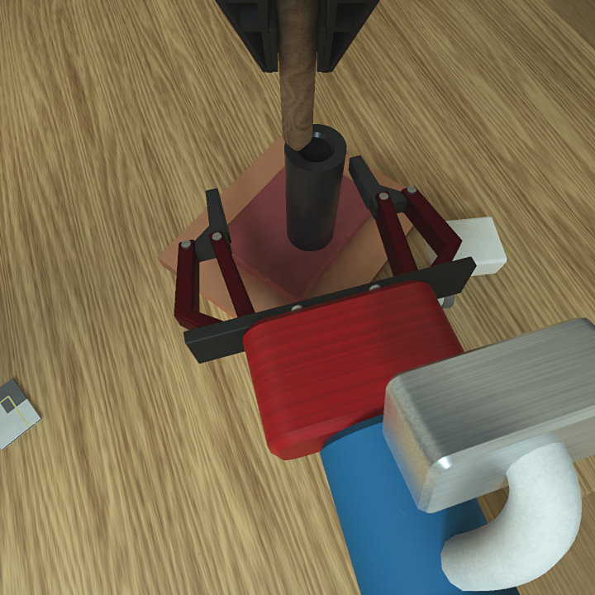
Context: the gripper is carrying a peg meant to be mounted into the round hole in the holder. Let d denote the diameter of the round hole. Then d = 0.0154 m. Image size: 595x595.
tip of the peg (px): [297, 145]
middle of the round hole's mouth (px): [315, 147]
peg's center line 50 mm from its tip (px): [297, 58]
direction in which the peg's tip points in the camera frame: [0.00, 0.28, 0.96]
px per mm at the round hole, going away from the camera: 1.6
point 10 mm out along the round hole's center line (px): [316, 130]

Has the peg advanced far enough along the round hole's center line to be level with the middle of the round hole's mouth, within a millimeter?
yes
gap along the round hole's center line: 0.5 mm
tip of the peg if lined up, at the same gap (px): [315, 146]
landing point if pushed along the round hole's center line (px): [297, 146]

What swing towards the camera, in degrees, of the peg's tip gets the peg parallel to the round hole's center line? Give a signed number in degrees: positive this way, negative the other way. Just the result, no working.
8

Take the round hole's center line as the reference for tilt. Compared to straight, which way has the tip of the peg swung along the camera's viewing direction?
Away from the camera
